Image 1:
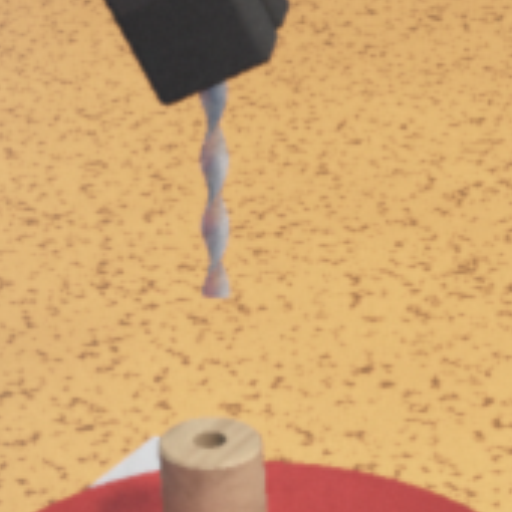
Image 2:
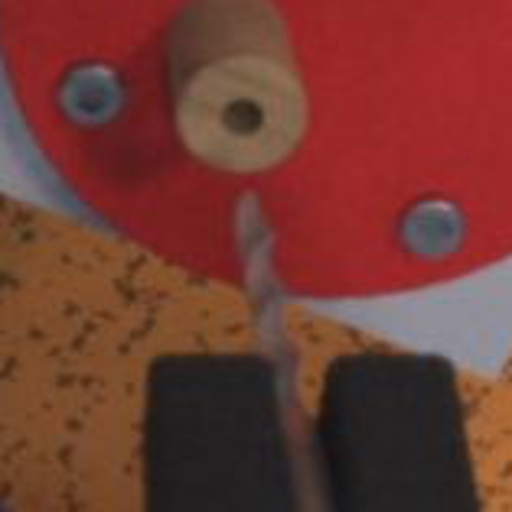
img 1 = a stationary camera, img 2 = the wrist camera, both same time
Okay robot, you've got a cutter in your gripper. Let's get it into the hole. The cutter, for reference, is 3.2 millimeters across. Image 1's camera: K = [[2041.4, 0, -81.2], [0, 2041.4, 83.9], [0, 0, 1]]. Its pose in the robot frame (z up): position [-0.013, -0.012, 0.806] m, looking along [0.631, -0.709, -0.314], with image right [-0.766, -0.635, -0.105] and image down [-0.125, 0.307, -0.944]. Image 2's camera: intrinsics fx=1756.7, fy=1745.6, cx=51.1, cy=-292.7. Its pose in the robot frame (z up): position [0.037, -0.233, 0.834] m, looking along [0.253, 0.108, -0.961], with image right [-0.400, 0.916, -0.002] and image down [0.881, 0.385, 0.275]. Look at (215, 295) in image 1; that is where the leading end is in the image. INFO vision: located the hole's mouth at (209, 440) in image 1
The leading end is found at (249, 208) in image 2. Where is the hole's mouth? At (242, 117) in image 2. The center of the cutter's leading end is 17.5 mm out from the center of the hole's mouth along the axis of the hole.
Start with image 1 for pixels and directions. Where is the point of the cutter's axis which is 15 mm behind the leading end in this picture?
(213, 170)
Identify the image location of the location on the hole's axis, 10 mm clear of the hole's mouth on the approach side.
(204, 360)
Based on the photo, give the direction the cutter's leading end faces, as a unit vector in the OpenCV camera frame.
[0.06, 0.95, 0.32]
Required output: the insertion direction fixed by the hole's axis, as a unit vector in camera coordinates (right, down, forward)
[0.11, 0.94, 0.31]
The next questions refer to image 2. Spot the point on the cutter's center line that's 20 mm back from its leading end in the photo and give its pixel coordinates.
(278, 353)
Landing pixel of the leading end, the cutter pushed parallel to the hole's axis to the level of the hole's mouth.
(229, 102)
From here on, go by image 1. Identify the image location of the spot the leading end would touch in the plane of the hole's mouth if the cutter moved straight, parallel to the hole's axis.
(224, 435)
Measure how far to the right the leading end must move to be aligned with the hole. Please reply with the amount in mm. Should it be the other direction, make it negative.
-1.7
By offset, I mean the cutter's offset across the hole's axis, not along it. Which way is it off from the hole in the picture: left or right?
Right
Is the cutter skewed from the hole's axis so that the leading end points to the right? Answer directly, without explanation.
No
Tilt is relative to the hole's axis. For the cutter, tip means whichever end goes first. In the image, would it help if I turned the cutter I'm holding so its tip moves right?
Yes
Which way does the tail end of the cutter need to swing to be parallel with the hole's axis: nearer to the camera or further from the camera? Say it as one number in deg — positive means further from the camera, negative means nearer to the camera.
0
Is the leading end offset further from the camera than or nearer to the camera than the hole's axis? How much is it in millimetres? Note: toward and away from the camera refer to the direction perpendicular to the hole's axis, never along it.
1.0 mm further
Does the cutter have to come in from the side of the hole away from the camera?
Yes
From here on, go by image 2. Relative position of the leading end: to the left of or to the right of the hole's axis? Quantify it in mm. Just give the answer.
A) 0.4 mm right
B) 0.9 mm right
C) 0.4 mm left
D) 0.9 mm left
D
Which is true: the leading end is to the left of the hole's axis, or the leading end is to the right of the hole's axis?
Left
